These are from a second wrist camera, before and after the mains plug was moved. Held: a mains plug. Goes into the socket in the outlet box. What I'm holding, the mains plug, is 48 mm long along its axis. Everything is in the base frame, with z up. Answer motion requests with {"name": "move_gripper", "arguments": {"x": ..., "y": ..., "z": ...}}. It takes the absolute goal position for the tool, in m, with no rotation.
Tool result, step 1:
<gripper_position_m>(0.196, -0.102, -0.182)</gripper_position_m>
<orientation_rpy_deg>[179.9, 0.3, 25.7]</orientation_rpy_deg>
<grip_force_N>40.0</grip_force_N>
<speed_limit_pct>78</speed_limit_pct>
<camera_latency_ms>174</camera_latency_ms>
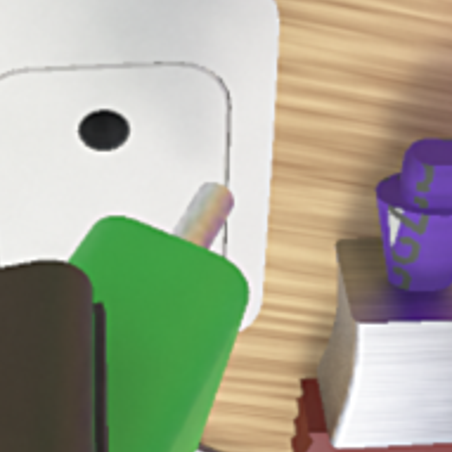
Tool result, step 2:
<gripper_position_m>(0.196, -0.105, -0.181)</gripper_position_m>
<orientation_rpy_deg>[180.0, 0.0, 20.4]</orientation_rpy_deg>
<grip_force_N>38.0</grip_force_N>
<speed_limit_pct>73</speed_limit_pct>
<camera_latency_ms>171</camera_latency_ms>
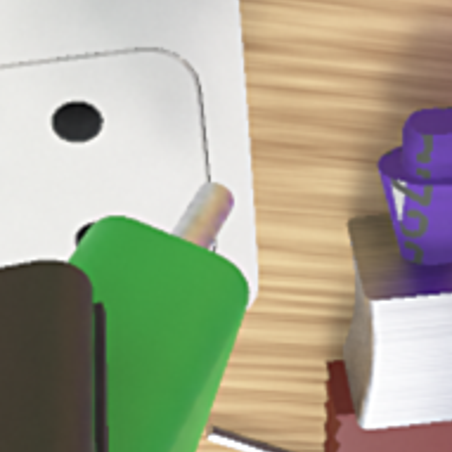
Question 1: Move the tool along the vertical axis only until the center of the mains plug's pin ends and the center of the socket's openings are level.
{"name": "move_gripper", "arguments": {"x": 0.196, "y": -0.105, "z": -0.197}}

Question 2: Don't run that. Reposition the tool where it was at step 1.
{"name": "move_gripper", "arguments": {"x": 0.196, "y": -0.102, "z": -0.182}}
